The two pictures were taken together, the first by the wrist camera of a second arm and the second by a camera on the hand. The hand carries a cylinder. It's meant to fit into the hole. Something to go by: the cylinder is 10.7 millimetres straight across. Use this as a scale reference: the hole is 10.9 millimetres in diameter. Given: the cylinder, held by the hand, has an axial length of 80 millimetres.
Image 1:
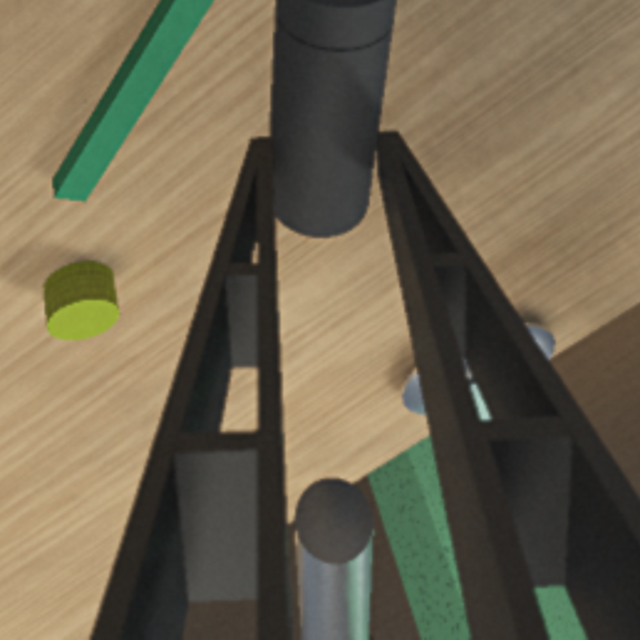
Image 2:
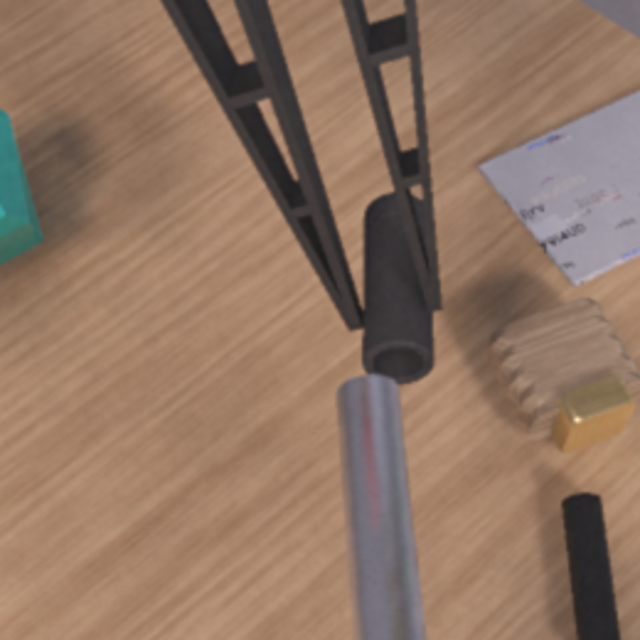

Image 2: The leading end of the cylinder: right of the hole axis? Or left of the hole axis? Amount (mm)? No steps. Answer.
6 mm left

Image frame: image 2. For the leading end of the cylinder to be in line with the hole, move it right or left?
right

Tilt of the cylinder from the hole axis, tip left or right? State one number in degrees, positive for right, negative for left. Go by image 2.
-5

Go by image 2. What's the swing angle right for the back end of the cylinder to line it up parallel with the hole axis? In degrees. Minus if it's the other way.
-5

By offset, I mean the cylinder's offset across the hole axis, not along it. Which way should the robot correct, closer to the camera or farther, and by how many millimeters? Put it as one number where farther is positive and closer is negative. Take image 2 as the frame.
+30 mm
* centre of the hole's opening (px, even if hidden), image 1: (317, 196)
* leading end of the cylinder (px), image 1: (333, 519)
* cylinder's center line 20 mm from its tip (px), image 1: (334, 581)
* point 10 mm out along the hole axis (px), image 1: (313, 240)
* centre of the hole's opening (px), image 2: (398, 365)
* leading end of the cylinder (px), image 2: (367, 393)
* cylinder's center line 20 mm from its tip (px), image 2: (377, 499)
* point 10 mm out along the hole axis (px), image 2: (398, 404)
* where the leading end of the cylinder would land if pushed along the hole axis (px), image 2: (368, 265)
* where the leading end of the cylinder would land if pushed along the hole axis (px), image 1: (350, 406)

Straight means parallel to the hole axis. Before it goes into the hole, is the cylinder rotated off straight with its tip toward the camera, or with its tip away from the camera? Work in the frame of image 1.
It's rotated with its tip toward the camera.

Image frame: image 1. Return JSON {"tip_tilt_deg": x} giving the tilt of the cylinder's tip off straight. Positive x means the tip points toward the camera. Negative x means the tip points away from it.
{"tip_tilt_deg": 2}

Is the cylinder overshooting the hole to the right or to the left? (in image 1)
right

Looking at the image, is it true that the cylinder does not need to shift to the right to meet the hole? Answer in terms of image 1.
Yes
